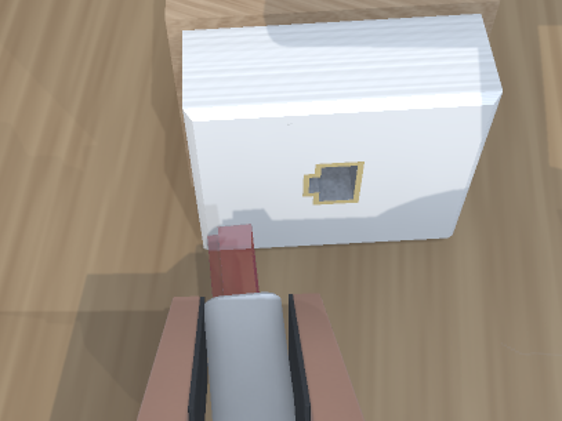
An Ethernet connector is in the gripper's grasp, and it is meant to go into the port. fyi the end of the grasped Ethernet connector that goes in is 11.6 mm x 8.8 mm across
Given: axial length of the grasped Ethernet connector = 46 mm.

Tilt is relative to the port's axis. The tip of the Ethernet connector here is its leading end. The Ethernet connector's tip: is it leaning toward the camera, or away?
toward
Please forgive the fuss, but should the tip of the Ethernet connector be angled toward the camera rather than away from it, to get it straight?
No
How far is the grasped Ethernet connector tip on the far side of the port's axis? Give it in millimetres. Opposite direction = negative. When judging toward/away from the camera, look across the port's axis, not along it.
3.8
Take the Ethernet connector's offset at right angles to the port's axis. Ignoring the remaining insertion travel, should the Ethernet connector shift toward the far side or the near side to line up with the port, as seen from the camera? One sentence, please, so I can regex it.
It should shift toward the near side.
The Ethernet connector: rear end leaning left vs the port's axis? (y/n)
no
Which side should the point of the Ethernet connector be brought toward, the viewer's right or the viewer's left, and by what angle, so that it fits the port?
The viewer's right, 3°
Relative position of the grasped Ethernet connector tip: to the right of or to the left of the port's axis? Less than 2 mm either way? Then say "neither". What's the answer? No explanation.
left
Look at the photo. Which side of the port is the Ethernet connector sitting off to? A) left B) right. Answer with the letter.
A
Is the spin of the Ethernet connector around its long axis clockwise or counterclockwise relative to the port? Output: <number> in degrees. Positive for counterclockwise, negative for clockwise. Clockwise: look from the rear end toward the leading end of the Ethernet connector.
-1
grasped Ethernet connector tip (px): (235, 238)
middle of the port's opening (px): (337, 183)
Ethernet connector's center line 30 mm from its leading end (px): (250, 383)
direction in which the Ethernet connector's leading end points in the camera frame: [-0.09, -0.87, 0.49]
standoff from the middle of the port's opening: 8.4 mm
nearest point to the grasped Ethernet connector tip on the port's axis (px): (342, 219)
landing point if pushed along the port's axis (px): (233, 202)
